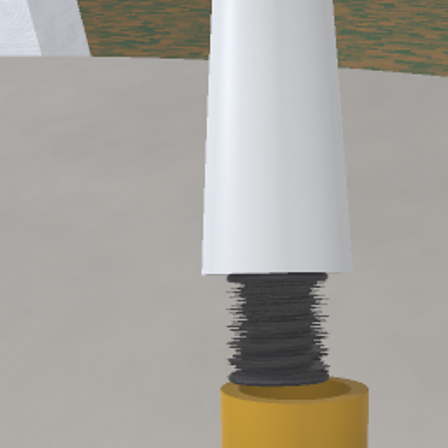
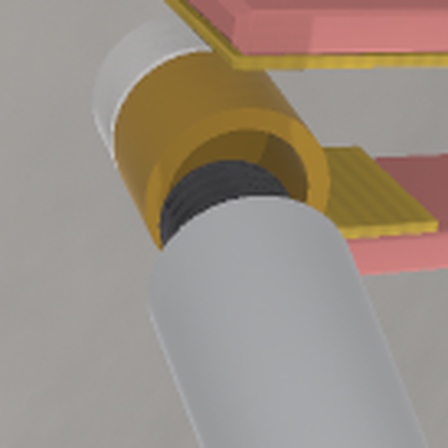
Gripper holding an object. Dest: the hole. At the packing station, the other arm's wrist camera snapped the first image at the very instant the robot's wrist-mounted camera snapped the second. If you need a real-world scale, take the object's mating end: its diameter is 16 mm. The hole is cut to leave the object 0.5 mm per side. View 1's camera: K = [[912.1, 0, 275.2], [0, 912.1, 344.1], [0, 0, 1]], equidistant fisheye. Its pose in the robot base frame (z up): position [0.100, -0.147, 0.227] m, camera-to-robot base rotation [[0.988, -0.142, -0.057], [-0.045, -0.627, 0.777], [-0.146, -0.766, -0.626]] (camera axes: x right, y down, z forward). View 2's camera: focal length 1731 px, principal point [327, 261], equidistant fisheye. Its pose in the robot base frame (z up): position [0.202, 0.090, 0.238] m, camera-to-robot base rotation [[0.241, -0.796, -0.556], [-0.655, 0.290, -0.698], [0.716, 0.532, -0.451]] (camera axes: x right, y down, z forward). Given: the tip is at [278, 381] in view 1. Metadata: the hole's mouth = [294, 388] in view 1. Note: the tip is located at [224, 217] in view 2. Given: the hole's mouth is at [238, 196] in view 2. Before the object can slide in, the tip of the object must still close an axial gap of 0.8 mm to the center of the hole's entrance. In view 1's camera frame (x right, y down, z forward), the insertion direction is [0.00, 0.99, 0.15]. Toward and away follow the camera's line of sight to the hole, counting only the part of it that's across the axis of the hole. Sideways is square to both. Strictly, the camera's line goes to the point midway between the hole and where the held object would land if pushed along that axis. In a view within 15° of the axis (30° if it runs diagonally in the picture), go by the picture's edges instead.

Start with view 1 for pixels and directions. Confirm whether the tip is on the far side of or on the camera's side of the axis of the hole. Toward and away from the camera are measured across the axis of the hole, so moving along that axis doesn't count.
far side
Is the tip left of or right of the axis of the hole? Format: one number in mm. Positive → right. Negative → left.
-2.4
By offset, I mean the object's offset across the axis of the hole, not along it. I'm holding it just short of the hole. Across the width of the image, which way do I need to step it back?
To the right.
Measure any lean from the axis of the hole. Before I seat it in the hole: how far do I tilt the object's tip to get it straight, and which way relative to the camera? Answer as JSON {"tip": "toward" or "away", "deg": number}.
{"tip": "away", "deg": 5}
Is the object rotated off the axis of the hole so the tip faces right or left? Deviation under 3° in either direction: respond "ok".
ok
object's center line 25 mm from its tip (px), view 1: [276, 215]
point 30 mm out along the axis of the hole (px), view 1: [295, 186]
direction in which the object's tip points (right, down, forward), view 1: [0.02, 1.00, 0.07]
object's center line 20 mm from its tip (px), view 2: [259, 307]
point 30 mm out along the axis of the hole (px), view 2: [319, 329]
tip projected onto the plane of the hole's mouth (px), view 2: [222, 214]
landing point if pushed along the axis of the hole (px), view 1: [278, 386]
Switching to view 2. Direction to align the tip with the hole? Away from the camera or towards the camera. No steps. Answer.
towards
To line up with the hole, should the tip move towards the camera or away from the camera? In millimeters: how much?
1.0 mm towards
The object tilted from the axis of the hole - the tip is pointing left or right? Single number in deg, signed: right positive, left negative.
+4
